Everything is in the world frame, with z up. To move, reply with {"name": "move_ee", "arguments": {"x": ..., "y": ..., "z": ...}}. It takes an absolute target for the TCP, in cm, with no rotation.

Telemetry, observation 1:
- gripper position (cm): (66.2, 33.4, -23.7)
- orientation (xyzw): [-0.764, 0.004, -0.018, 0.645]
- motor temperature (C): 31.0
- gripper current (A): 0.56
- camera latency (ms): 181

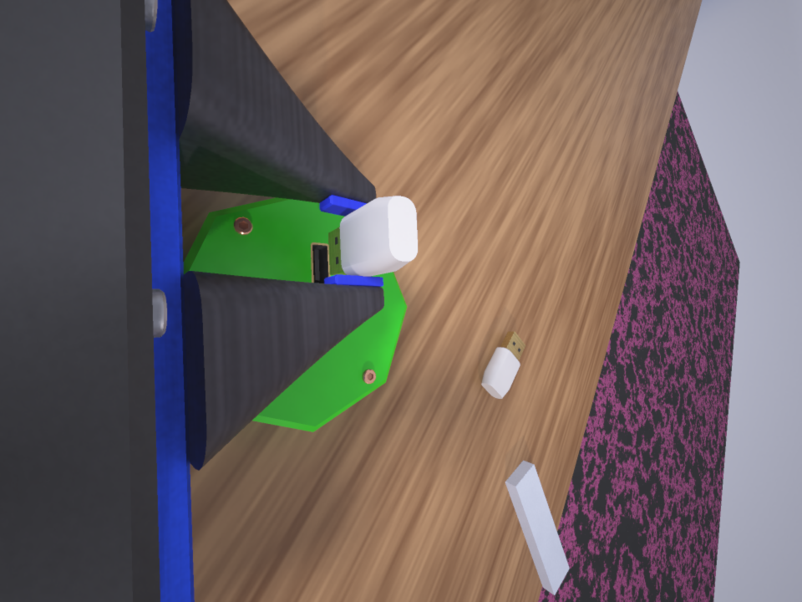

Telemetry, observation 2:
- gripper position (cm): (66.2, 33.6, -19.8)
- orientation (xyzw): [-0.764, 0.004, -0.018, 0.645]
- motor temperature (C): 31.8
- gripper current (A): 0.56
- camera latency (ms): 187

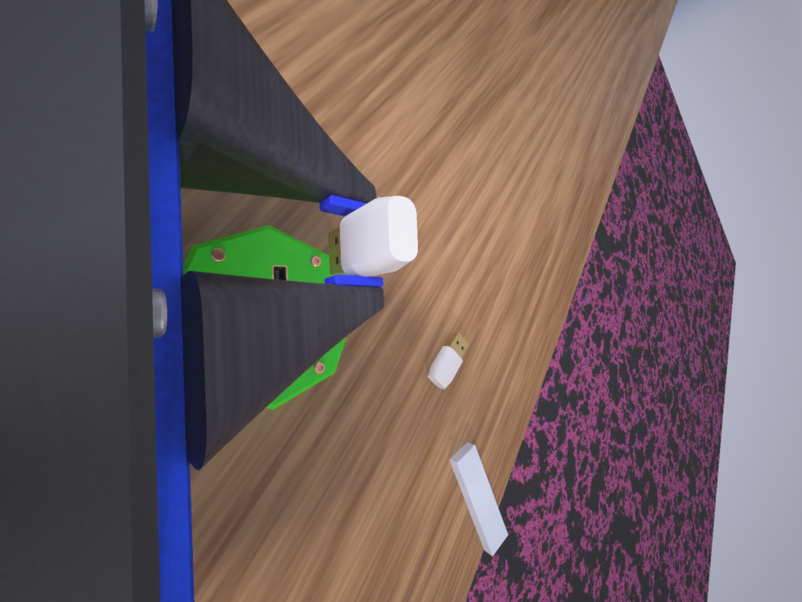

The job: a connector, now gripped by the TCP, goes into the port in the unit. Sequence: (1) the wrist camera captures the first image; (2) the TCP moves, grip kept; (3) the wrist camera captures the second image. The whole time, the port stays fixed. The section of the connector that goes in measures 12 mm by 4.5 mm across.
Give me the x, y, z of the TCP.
(66.2, 33.6, -19.8)

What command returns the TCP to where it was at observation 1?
{"name": "move_ee", "arguments": {"x": 66.2, "y": 33.4, "z": -23.7}}

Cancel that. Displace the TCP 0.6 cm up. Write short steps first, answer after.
Now at (66.2, 33.6, -19.8)
Move by (0.0, 0.0, 0.6)
x: 66.2 + 0.0 = 66.2
y: 33.6 + 0.0 = 33.6
z: -19.8 + 0.6 = -19.2
So: {"name": "move_ee", "arguments": {"x": 66.2, "y": 33.6, "z": -19.2}}

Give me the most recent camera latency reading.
187 ms
